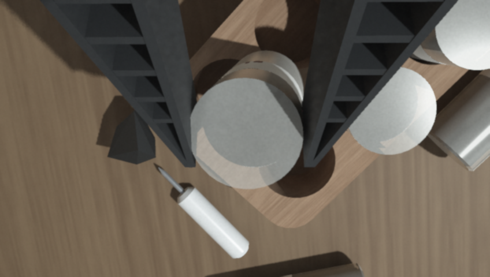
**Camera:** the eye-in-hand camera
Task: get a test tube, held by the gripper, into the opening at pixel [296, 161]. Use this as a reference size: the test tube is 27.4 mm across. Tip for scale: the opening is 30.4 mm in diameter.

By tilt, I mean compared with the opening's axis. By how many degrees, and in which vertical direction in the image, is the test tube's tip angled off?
3° up

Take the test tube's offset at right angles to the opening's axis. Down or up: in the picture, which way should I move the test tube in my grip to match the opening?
down

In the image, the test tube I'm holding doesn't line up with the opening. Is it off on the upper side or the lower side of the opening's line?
upper

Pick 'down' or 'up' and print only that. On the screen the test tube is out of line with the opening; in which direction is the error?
up

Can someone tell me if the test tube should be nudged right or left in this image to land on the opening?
It should be nudged right.

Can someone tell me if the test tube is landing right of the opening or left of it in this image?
It's landing left of it.

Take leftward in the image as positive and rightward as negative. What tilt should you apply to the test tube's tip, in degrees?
6°

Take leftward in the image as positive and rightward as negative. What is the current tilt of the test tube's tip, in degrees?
-6°
